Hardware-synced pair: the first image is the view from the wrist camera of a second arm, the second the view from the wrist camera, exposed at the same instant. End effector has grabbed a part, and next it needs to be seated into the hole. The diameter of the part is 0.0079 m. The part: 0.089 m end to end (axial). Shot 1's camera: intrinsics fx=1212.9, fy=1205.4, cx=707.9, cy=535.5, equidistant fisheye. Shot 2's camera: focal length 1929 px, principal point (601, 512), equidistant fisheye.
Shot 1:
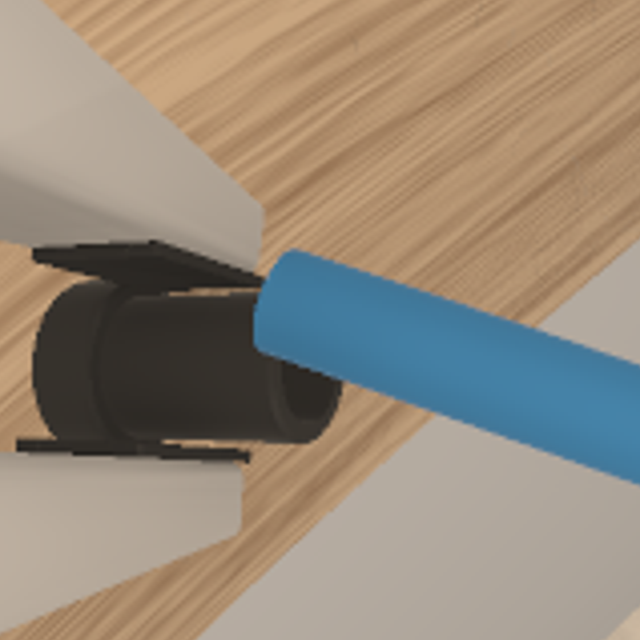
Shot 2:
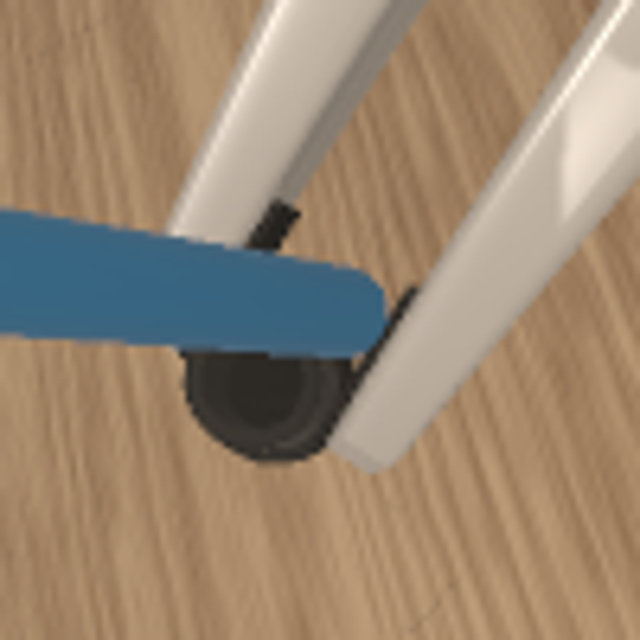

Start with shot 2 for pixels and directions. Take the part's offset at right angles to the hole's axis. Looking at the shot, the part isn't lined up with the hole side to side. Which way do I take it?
Left

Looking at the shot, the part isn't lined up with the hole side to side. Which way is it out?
Right

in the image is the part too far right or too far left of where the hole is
too far right

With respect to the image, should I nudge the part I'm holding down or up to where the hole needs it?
down

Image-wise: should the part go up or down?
Down

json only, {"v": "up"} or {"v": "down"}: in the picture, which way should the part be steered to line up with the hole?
{"v": "down"}

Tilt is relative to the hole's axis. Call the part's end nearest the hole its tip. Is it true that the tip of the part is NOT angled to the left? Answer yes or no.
yes

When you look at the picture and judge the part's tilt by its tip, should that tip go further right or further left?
The tip should go further left.

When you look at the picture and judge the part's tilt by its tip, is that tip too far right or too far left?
The tip is too far right.
